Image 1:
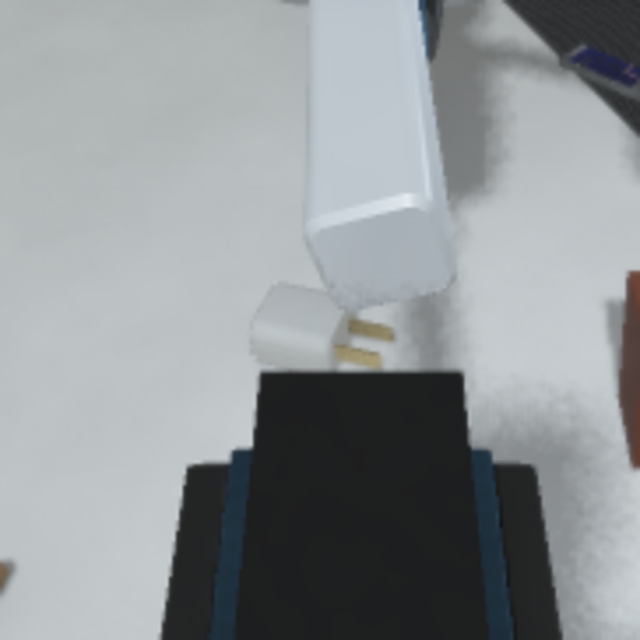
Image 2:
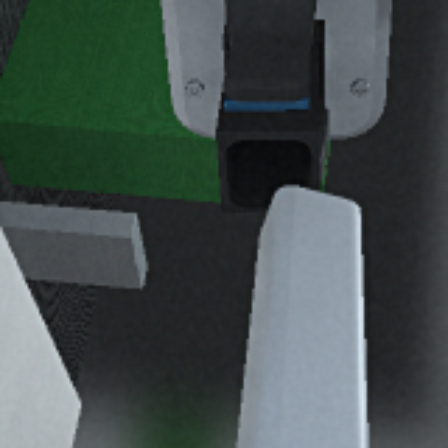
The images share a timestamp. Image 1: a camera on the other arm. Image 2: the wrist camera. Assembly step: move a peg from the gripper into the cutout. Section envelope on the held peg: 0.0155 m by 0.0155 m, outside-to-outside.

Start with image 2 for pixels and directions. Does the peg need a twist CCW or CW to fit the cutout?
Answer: It needs a 17° twist CCW.

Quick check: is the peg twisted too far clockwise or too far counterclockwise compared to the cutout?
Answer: clockwise

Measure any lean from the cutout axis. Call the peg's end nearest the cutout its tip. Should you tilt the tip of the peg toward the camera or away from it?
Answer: away

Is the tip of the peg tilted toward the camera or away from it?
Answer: toward

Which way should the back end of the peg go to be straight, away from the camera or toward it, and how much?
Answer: Toward the camera, 2 degrees.

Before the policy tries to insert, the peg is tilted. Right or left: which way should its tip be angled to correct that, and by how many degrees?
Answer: Left, 2 degrees

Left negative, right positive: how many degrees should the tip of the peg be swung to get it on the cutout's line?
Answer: -2°

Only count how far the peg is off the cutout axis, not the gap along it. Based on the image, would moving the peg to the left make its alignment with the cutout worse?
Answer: No

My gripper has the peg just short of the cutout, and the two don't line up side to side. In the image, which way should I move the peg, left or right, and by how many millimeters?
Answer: Left, 8 mm

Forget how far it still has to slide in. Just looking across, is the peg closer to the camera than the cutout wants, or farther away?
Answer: closer
